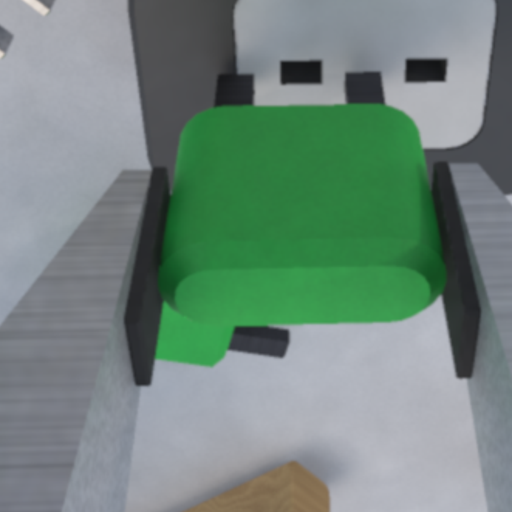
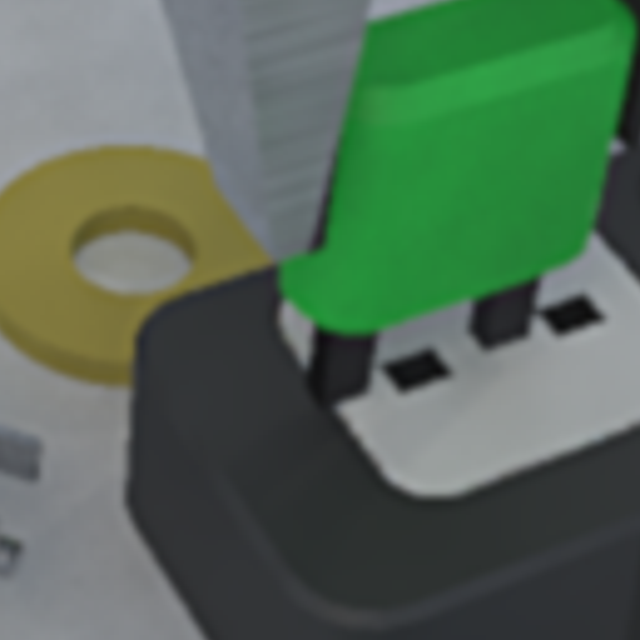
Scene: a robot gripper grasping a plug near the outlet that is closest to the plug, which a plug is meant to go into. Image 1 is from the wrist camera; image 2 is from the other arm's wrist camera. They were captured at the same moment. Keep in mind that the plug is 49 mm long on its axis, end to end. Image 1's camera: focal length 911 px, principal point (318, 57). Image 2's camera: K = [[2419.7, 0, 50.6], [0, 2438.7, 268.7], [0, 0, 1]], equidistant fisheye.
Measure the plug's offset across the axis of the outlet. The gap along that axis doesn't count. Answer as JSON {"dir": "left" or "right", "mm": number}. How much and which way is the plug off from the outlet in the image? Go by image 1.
{"dir": "left", "mm": 11.4}
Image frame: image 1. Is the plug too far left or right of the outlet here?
left
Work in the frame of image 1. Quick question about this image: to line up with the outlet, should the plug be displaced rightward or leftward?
It should be displaced rightward.
